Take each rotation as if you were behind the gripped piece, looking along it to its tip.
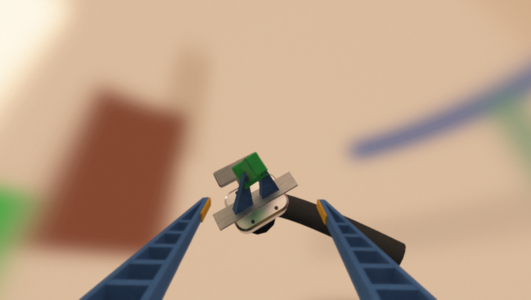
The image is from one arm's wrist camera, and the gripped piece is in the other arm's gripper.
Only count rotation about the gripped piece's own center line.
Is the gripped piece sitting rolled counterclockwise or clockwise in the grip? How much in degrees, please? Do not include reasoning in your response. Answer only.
clockwise, 5°
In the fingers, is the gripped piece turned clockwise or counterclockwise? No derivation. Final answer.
clockwise
